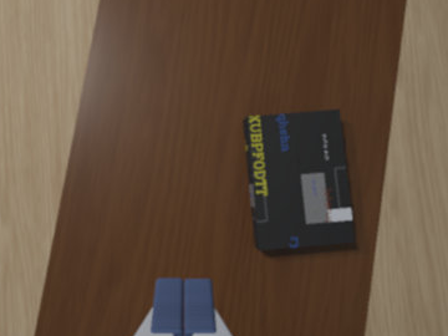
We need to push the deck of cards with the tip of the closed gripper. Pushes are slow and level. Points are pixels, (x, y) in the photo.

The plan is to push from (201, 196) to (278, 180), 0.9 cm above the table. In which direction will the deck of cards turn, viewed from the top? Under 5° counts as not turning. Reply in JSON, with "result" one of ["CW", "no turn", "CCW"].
{"result": "no turn"}
